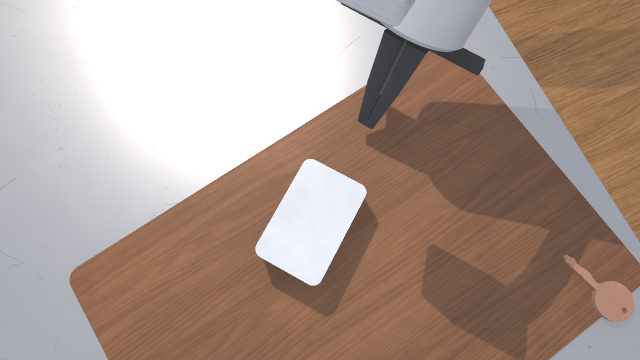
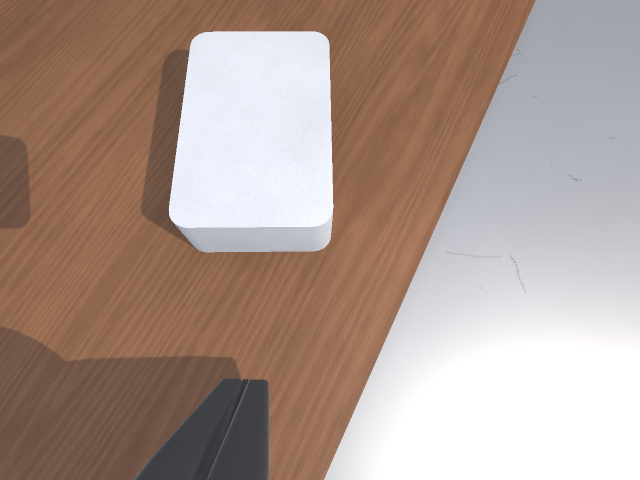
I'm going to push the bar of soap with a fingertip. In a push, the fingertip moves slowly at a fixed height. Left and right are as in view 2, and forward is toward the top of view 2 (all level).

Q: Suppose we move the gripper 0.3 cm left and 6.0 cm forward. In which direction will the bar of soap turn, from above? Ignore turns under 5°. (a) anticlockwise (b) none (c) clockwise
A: b

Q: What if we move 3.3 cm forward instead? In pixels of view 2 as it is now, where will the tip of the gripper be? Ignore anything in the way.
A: (252, 275)

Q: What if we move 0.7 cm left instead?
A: (222, 388)

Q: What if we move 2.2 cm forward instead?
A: (250, 310)

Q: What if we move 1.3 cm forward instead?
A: (248, 342)
